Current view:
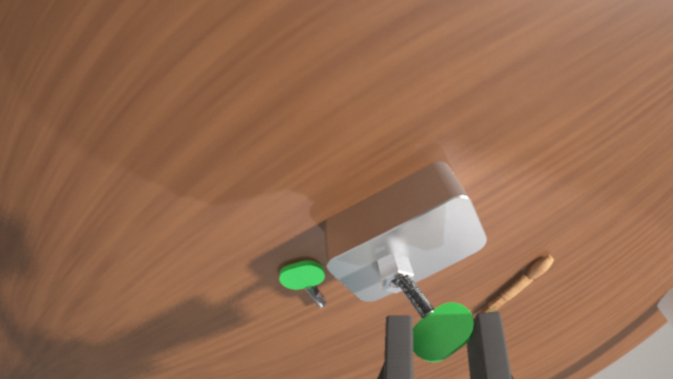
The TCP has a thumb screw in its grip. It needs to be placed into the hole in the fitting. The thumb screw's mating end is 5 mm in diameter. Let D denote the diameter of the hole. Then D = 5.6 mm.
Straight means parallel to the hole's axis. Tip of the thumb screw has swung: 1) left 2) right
1
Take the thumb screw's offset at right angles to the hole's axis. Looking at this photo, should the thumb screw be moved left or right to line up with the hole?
It should be moved left.
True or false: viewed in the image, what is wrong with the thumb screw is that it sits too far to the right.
True
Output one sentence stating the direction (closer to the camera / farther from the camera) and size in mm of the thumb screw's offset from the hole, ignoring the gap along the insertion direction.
The thumb screw is 2.9 mm closer to the camera.
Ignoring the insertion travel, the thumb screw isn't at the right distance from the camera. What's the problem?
It's too close to the camera.
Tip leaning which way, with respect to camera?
Toward the camera.
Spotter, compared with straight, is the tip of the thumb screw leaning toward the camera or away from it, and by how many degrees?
Toward the camera, 3.1°
